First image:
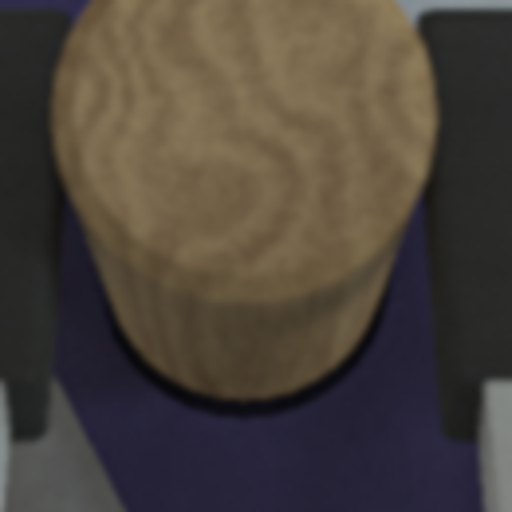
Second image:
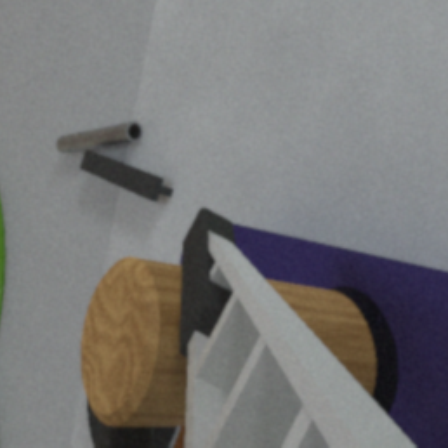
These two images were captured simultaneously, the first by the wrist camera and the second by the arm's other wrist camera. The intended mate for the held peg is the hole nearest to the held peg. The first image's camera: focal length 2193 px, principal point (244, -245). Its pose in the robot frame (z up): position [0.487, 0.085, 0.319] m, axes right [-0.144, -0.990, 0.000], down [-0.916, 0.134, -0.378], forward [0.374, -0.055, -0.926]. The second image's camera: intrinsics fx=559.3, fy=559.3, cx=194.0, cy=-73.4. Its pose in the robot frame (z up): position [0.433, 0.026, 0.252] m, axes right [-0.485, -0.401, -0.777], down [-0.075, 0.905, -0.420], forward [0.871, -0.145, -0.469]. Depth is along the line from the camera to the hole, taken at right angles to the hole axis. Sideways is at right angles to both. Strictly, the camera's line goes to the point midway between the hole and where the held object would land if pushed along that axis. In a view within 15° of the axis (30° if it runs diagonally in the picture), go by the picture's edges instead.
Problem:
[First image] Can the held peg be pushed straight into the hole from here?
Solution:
Yes. It's lined up and straight, so slide it straight in.
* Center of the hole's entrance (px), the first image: (244, 264)
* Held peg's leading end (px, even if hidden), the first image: (244, 257)
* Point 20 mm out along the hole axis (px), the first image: (244, 222)
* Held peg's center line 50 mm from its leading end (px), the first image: (244, 129)
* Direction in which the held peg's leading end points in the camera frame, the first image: [0.00, 0.37, 0.93]
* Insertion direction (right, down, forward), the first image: [0.00, 0.38, 0.93]
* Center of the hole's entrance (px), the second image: (348, 354)
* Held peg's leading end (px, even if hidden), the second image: (334, 354)
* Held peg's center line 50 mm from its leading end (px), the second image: (147, 337)
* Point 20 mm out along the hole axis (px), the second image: (285, 348)
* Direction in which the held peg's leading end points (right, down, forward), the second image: [0.78, 0.42, 0.47]
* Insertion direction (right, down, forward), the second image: [0.78, 0.42, 0.47]
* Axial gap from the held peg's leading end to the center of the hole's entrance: 0.0048 m
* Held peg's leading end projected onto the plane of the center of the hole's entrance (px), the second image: (349, 355)
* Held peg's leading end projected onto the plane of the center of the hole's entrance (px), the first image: (244, 267)
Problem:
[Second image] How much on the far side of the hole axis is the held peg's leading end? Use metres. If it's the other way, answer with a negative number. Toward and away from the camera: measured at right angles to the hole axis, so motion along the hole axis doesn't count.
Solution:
-0.0002
